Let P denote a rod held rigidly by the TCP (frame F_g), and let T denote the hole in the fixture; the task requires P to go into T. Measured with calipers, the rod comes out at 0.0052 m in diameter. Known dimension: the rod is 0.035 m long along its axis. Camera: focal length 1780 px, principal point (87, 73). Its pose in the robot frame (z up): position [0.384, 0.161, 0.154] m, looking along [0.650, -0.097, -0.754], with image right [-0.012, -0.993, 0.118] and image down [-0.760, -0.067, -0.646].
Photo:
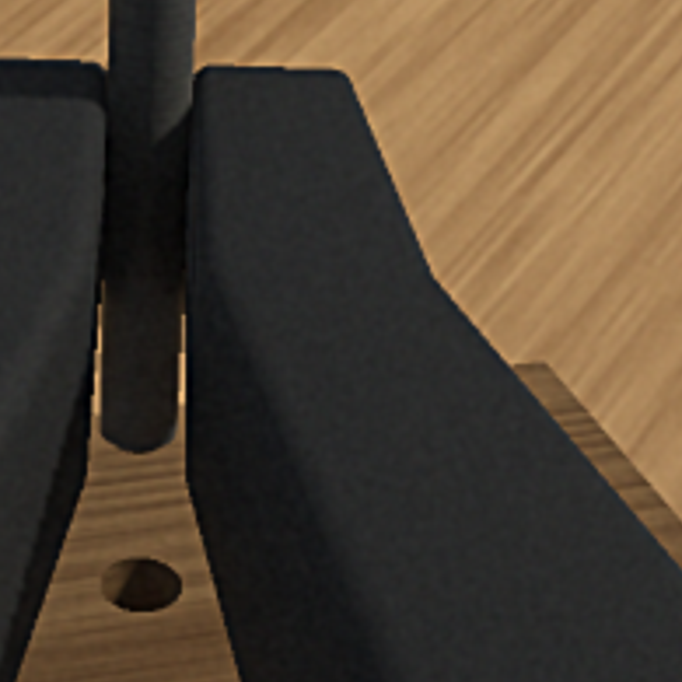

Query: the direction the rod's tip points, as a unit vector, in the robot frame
[-0.44, -0.08, -0.89]
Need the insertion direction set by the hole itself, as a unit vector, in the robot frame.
[-0.44, -0.08, -0.89]
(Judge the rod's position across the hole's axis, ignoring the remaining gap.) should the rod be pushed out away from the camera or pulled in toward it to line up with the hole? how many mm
pushed out away from the camera, 1.0 mm
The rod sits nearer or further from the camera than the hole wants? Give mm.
Nearer, 1.0 mm.
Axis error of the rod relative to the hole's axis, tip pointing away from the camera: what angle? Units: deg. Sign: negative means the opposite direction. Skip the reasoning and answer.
0
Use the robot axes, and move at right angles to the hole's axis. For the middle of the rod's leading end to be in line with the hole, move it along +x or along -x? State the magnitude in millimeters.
0.8 mm +x
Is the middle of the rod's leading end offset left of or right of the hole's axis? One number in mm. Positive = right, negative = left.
-0.5
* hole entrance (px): (140, 584)
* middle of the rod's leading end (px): (137, 438)
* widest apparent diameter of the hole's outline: 83 px
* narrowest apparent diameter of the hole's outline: 55 px
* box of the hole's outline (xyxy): [99, 557, 182, 612]
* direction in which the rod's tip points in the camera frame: [-0.02, 0.92, 0.39]
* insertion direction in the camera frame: [-0.02, 0.92, 0.39]
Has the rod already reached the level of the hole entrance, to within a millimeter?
no
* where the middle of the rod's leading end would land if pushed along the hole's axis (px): (132, 593)
